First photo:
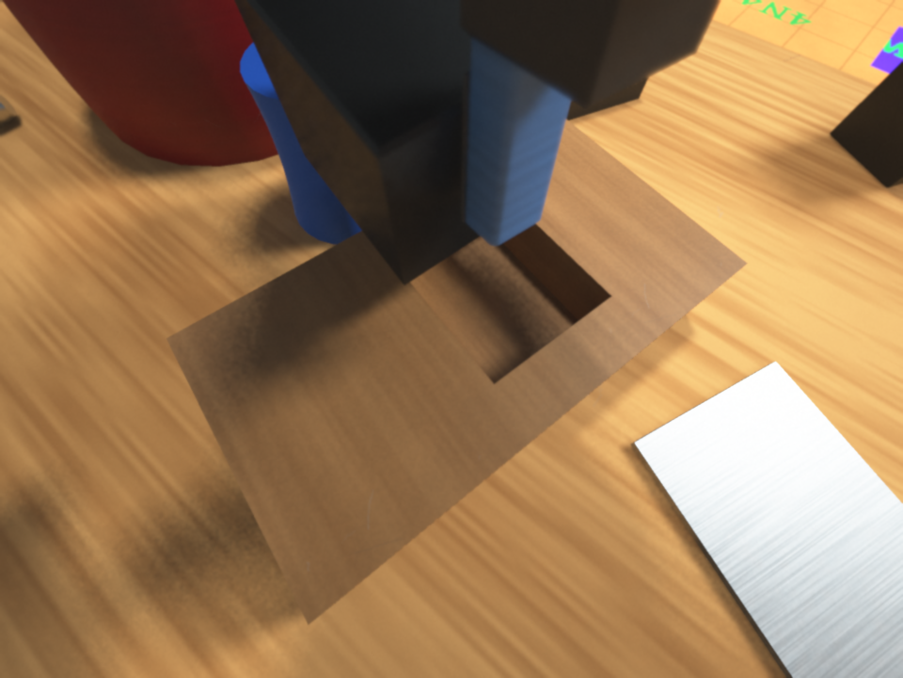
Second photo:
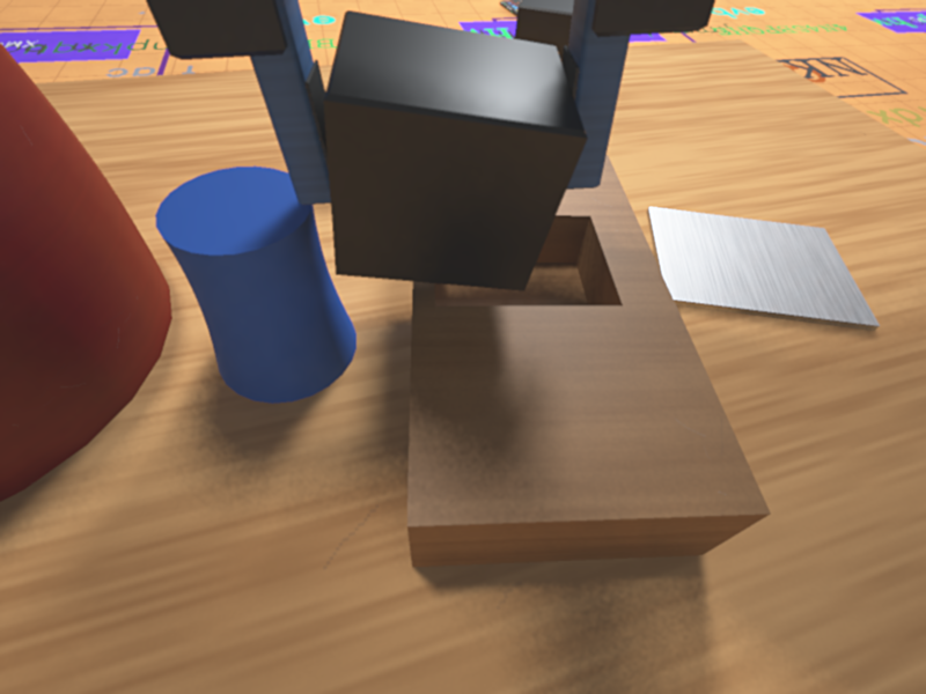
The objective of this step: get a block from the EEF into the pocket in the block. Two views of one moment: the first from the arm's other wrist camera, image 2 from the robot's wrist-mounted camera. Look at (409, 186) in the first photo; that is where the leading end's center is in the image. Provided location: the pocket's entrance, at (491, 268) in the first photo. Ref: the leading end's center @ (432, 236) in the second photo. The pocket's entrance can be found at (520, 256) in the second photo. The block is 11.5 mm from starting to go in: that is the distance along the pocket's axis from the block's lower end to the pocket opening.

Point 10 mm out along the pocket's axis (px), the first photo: (496, 242)
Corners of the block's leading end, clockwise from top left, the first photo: (310, 159), (412, 103), (511, 213), (405, 282)
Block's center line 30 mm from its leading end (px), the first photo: (395, 61)
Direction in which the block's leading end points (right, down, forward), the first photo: [-0.04, 0.29, 0.96]
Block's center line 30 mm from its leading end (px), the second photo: (451, 113)
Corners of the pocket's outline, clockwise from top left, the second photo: (433, 213), (590, 215), (622, 305), (435, 305)
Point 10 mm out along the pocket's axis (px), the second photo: (526, 225)
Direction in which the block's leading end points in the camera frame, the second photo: [-0.17, 0.57, 0.80]
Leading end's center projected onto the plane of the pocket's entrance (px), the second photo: (432, 273)
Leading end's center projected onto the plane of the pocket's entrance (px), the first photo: (413, 219)
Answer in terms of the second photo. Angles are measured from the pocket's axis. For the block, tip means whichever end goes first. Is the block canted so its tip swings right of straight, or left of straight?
Left
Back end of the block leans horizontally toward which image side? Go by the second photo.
Right
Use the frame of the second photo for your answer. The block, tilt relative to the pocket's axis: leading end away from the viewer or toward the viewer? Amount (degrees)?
Away, 3°
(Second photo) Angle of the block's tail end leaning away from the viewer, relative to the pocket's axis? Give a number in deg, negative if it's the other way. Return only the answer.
-3
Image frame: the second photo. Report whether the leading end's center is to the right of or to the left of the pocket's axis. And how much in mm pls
Left, 23 mm
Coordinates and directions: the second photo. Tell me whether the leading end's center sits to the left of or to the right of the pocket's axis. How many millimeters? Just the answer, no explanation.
Left, 23 mm
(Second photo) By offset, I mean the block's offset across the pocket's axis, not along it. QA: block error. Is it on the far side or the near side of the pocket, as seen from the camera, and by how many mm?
Near side, 10 mm
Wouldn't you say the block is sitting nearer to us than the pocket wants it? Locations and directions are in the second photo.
Yes
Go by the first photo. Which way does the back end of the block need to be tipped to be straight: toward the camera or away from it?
The back end needs to be tipped away from the camera.
